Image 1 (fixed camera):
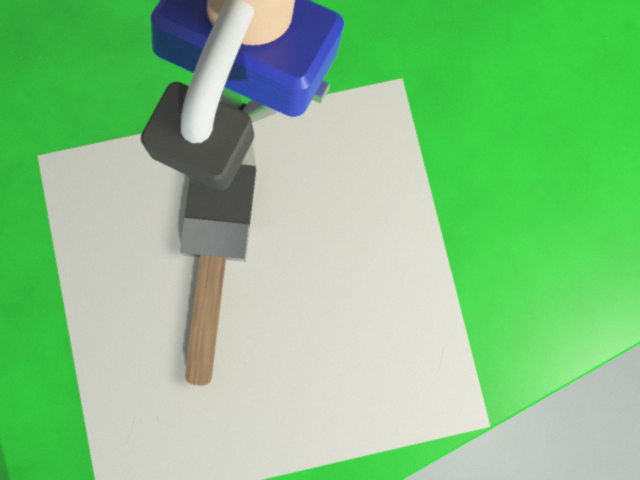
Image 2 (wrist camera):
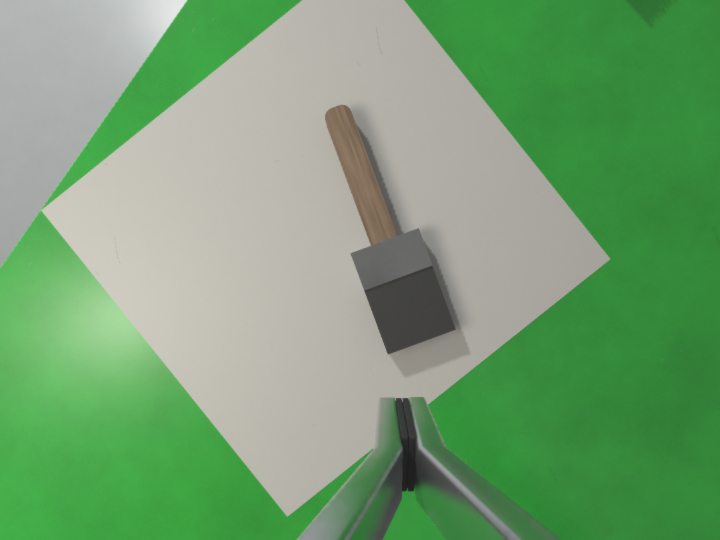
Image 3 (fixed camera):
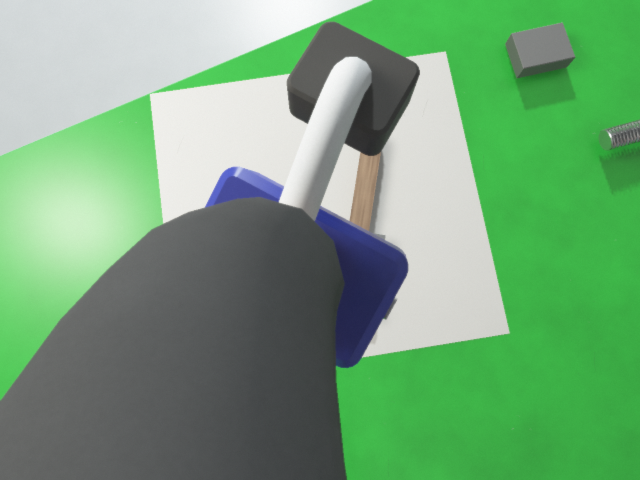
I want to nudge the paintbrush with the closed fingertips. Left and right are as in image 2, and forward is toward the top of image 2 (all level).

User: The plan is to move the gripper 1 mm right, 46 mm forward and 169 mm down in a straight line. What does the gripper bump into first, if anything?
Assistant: The paintbrush
